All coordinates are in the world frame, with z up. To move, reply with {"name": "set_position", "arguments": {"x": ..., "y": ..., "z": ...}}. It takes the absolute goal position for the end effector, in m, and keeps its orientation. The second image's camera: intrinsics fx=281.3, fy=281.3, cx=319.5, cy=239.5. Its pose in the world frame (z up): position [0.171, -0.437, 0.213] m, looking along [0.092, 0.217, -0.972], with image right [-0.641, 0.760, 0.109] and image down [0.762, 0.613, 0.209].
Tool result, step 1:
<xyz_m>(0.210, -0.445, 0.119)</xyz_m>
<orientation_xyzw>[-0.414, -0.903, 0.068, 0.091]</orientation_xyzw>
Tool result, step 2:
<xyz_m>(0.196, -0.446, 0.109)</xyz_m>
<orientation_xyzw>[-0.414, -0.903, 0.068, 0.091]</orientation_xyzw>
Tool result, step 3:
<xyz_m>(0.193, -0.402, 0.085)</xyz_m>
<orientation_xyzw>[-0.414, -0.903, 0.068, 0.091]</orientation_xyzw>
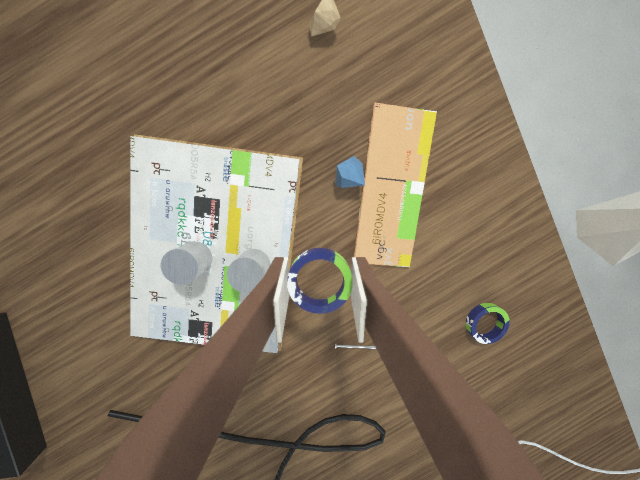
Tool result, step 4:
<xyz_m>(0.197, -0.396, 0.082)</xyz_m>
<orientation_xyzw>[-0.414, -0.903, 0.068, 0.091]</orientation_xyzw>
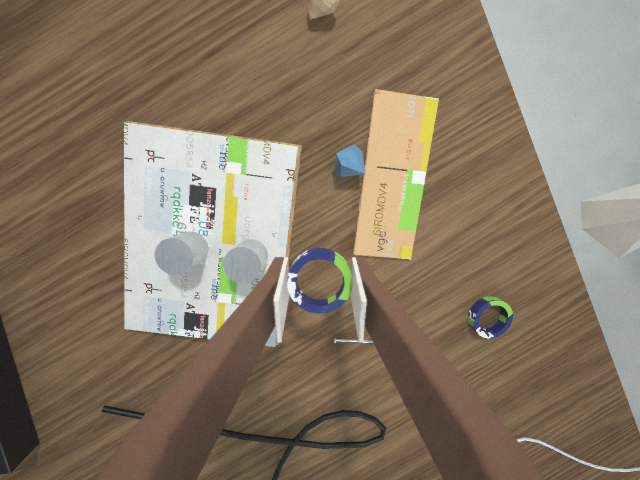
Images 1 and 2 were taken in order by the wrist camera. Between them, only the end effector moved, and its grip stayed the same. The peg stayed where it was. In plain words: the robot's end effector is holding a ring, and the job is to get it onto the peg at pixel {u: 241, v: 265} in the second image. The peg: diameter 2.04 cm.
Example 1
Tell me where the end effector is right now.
(0.197, -0.396, 0.082)

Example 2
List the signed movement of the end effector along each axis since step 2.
(0.001, 0.050, -0.027)
